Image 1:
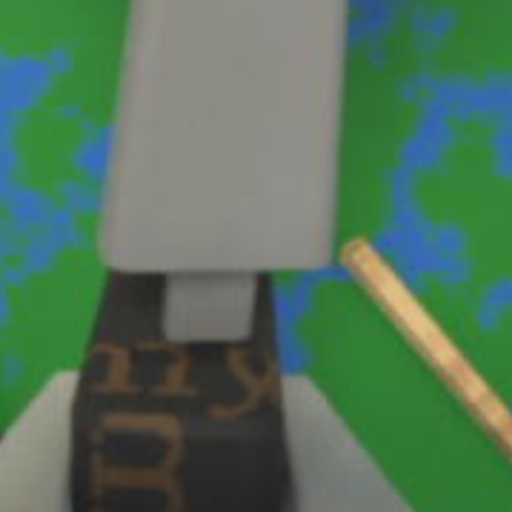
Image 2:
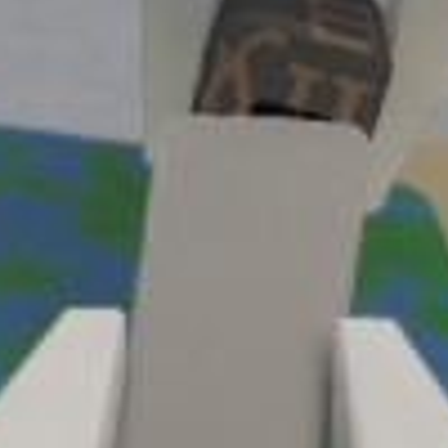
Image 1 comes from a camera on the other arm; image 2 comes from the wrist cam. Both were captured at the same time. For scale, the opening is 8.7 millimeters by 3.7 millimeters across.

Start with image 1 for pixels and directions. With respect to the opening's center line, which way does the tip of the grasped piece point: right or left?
left
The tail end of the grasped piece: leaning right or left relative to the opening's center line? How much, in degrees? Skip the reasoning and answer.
right, 4 degrees
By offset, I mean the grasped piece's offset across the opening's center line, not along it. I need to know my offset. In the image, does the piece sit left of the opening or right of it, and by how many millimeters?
Right of it, 2 mm
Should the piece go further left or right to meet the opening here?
left
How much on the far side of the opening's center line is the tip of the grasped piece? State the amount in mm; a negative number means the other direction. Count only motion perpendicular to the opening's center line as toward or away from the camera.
0
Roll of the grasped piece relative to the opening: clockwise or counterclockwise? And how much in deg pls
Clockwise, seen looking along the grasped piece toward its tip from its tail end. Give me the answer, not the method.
counterclockwise, 13 degrees
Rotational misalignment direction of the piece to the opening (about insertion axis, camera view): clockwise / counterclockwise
counterclockwise
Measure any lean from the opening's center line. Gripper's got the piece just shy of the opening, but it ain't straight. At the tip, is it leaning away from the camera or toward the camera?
Away
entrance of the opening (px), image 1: [178, 352]
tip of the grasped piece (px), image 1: [205, 332]
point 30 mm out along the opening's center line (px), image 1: [183, 22]
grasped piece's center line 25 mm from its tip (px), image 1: [233, 62]
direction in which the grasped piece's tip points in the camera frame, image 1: [-0.08, 0.96, 0.28]
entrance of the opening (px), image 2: [289, 125]
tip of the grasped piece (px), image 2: [267, 128]
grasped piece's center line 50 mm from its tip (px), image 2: [228, 391]
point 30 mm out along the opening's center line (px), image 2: [296, 275]
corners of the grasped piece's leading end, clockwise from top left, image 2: [229, 113], [306, 118], [305, 143], [228, 138]
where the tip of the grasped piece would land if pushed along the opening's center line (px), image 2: [267, 119]
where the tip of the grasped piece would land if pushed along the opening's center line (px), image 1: [205, 354]
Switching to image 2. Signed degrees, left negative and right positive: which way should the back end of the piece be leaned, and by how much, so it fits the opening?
+3°
